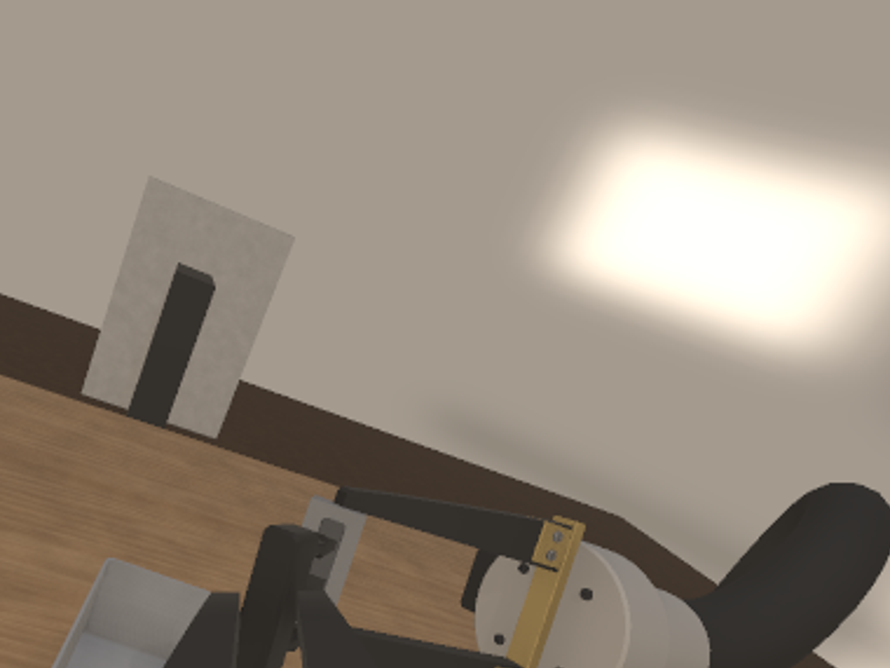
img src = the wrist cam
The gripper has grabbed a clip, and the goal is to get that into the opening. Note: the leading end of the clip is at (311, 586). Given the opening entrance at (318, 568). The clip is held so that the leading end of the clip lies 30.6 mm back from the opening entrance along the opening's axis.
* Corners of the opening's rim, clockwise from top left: (323, 516), (346, 524), (313, 622), (290, 612)
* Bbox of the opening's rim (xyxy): [290, 516, 346, 622]
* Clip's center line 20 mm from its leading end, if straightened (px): (306, 601)
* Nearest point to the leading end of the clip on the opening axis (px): (312, 586)
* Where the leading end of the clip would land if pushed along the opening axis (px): (318, 568)
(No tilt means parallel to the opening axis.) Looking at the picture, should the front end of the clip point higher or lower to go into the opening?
higher
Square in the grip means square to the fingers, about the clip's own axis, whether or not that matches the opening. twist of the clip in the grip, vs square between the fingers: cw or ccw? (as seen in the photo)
cw
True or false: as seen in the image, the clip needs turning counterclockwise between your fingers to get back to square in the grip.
True
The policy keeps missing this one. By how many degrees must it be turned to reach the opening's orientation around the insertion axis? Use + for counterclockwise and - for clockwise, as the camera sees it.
-2.3°
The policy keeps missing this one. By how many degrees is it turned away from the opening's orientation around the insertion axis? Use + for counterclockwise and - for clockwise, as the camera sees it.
2.3°
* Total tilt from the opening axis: 15.8°
